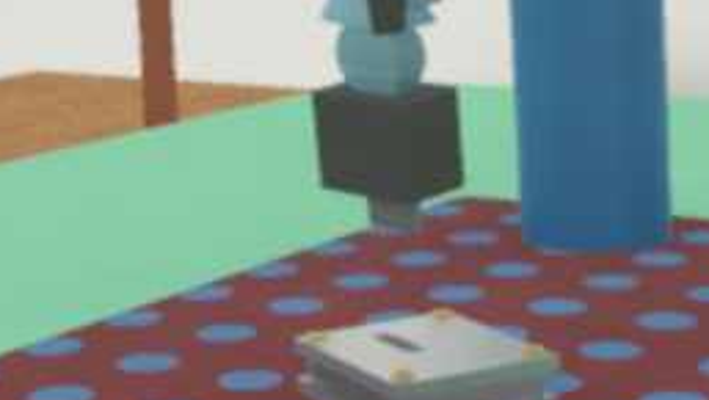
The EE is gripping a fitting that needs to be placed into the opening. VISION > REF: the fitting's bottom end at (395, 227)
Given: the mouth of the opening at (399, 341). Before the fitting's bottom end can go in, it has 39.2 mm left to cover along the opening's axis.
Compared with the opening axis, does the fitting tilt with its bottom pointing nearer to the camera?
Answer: No
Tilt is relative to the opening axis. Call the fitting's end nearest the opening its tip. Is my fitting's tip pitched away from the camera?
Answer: Yes.
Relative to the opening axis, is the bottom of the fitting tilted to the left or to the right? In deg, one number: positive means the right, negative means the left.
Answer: 4
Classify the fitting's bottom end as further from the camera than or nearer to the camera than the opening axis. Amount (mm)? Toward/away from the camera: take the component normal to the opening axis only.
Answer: Hard to tell from this view: somewhere between 16 mm nearer and 1 mm nearer. I'd look again from closer, or from another side.
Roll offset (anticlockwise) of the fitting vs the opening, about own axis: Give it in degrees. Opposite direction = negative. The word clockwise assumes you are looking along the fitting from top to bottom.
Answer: 13
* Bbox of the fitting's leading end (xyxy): [368, 220, 423, 234]
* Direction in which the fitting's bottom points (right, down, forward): [0.10, 0.93, 0.36]
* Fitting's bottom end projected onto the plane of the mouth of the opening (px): (398, 344)
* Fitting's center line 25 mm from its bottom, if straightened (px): (394, 150)
